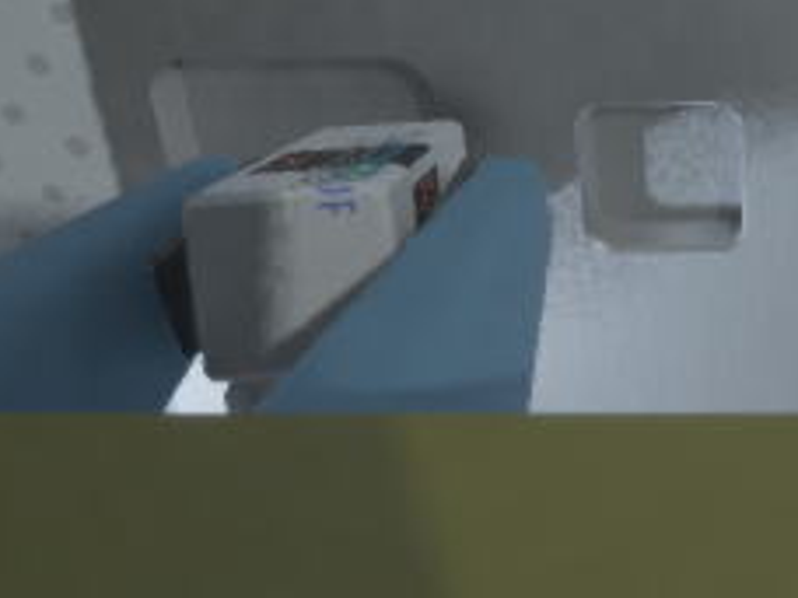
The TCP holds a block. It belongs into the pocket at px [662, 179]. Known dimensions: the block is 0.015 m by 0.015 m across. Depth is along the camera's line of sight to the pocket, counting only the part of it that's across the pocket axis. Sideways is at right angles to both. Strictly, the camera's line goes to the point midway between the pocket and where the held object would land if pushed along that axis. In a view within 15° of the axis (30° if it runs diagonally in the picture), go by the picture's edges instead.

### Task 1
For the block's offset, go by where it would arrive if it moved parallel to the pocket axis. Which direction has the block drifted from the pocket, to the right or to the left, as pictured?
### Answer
It has drifted to the left.
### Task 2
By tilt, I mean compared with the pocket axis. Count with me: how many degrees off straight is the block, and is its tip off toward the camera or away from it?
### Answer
16 degrees, away from the camera.
